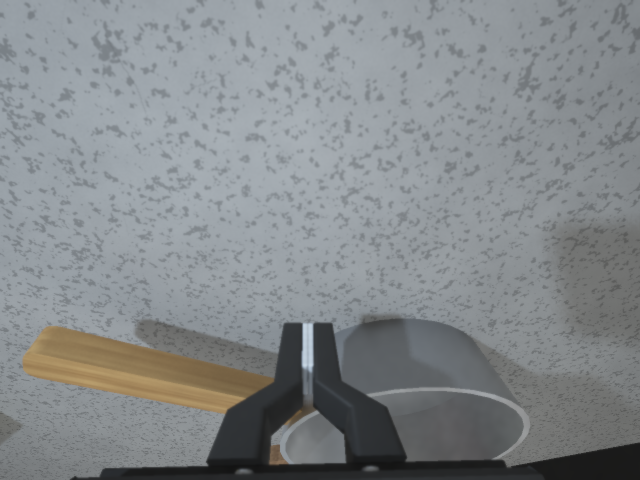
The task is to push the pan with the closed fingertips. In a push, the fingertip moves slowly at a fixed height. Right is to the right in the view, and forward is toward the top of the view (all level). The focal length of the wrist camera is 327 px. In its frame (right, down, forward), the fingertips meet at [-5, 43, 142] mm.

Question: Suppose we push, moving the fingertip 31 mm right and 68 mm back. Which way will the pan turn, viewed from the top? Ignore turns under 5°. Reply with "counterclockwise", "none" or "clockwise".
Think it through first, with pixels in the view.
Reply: The push goes from [308, 338] to [365, 407].
In the view, it goes mostly down.
The center of mass is at [380, 394]. Projected to the push's height, it's at [386, 430].
The push's line passes through the center of mass.
Pushing down, through the center of mass, slides it with almost no turn.
Answer: none

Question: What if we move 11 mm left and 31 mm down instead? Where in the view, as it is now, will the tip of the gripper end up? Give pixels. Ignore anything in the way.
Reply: [286, 286]

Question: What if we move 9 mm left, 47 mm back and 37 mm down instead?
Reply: [296, 331]
